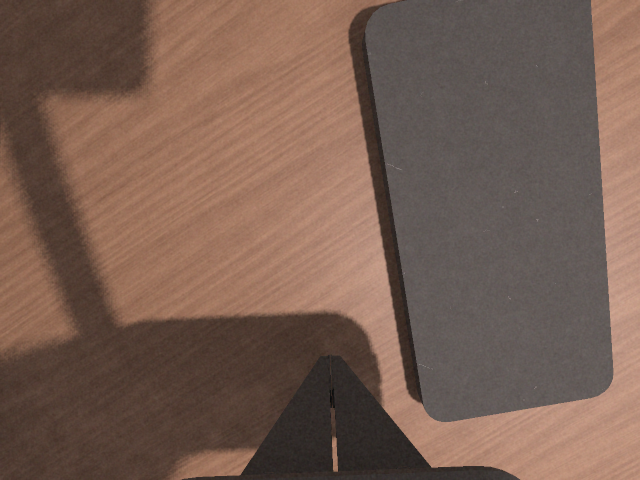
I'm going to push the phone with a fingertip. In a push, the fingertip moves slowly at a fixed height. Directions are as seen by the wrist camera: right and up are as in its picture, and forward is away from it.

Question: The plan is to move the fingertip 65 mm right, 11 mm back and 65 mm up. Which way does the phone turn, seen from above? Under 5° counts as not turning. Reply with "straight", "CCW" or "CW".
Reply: straight

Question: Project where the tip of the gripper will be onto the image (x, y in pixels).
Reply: (503, 200)
